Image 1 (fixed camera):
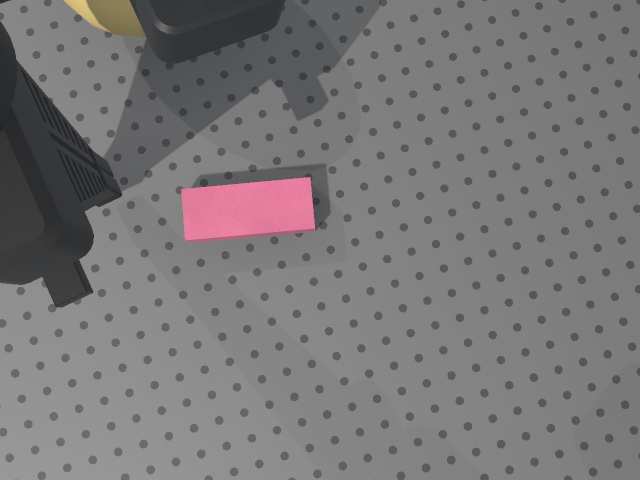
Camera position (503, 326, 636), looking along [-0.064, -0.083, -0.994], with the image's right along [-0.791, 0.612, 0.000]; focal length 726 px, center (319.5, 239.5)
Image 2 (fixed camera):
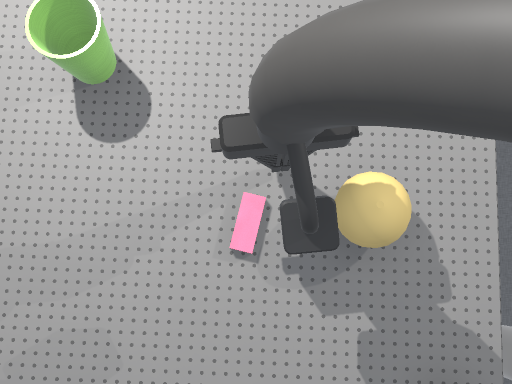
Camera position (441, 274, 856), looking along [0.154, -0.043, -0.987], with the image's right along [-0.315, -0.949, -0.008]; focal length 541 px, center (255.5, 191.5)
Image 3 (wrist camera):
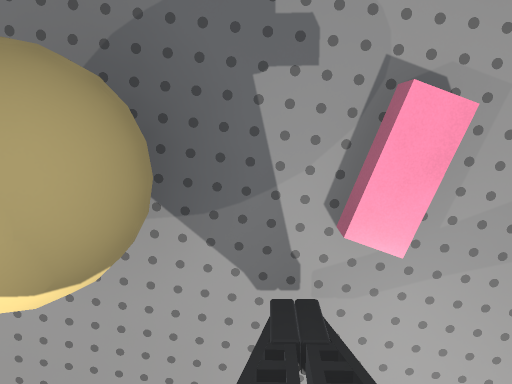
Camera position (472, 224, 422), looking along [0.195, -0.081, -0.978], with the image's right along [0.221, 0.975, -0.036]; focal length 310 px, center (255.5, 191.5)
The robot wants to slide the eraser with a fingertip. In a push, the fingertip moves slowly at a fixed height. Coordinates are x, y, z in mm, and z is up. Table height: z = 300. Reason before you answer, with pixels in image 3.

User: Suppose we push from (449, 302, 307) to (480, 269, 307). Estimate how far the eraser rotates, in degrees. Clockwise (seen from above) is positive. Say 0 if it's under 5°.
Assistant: Center of mass: (400, 171)
Path: (486, 1) to (397, 118)
Looking along the push, its line passes 13 mm right of the center of mass.
Pushing on the right turns it counterclockwise.
Answer: -21
